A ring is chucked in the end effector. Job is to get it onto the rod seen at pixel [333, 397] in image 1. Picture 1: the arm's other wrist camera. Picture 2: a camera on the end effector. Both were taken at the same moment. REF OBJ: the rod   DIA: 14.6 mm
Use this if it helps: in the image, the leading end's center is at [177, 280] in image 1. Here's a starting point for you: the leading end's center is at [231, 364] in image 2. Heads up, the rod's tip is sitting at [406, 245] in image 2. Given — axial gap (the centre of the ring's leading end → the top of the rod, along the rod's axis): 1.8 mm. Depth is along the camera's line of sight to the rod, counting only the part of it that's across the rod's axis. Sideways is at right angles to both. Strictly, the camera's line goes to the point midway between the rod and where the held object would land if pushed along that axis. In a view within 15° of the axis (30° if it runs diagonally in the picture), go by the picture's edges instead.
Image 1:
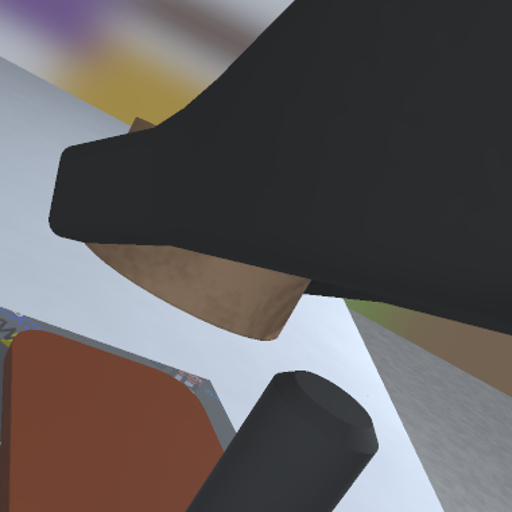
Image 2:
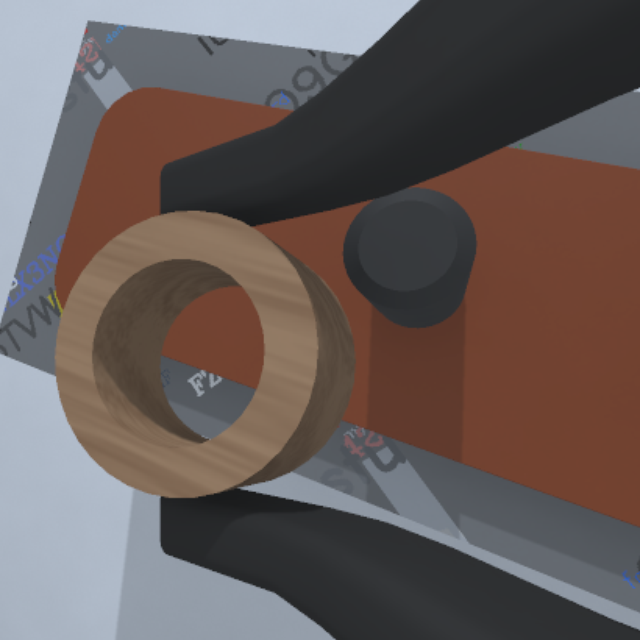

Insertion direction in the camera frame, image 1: [-0.44, 0.86, 0.27]
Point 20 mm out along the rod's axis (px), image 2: [395, 209]
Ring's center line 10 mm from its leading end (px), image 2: [199, 357]
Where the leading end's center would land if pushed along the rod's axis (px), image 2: [234, 364]
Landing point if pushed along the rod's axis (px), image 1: [171, 290]
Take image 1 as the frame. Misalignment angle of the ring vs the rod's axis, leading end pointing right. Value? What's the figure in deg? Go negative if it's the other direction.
+2
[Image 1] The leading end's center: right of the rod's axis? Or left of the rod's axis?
Left
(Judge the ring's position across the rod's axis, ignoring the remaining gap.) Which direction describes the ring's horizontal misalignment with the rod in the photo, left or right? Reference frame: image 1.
Left
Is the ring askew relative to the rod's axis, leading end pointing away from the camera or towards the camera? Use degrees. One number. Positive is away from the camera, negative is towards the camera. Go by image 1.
-6
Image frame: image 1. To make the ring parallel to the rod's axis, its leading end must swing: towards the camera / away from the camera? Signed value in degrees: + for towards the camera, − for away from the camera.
-6
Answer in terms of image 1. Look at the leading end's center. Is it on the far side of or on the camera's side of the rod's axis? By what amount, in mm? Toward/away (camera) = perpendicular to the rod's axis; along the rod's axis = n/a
1.1 mm to the far side
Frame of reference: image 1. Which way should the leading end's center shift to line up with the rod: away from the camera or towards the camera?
Towards
